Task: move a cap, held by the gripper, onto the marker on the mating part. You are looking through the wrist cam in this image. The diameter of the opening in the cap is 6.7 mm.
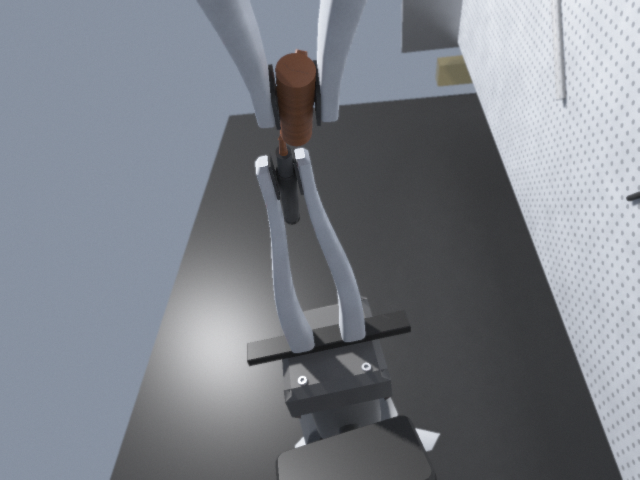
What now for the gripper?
Shift the cap 4.8 mm to the left. Then slide it straight on.
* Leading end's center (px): (296, 132)
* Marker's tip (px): (281, 137)
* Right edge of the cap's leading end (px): (311, 131)
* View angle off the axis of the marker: 29.0°
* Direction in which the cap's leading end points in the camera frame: [-0.05, 0.26, 0.96]
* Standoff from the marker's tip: 2.2 mm
